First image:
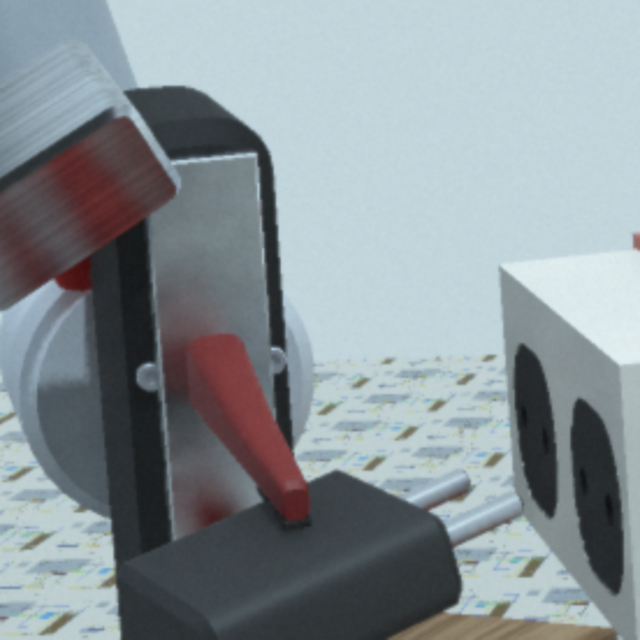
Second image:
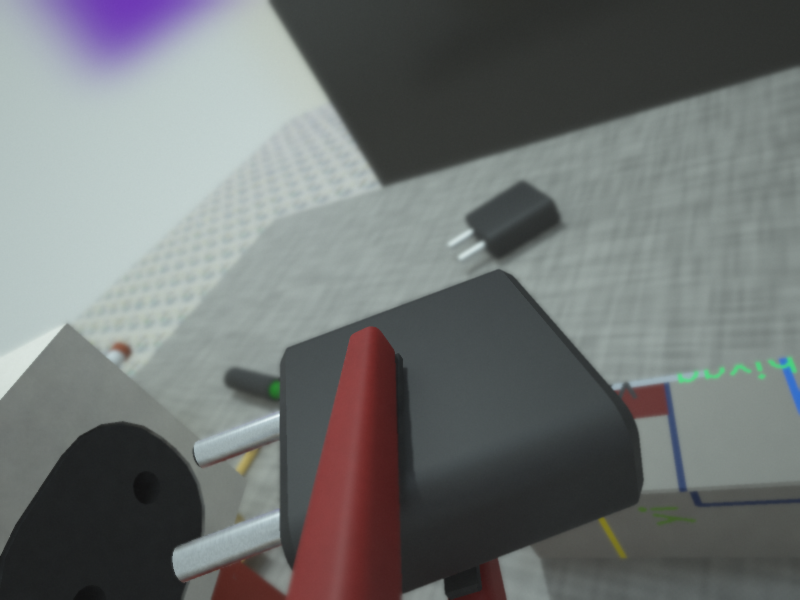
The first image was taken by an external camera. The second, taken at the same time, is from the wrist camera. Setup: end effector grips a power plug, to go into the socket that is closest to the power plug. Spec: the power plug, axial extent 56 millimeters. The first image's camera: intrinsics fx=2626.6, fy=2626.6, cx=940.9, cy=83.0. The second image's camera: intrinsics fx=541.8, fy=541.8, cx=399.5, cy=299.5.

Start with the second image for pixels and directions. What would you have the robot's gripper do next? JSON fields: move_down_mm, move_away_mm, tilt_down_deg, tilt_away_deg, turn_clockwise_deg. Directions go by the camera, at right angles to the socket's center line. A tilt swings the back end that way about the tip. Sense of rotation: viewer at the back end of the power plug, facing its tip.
{"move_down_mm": 2.0, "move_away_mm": 2.5, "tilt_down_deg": 3, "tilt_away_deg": -20, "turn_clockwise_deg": -2}
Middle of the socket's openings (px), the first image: (596, 495)
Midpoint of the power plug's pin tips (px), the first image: (491, 490)
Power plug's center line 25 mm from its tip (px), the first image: (353, 554)
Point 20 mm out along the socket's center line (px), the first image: (475, 512)
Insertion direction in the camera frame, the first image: [0.94, -0.09, 0.34]
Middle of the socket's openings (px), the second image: (120, 541)
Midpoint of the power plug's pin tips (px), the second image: (189, 504)
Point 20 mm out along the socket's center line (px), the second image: (220, 510)
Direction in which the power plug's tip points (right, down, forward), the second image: [-0.94, 0.35, -0.02]
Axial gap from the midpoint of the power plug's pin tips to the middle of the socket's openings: 17.0 mm
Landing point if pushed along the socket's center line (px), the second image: (104, 532)
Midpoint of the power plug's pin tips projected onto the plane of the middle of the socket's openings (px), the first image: (594, 476)
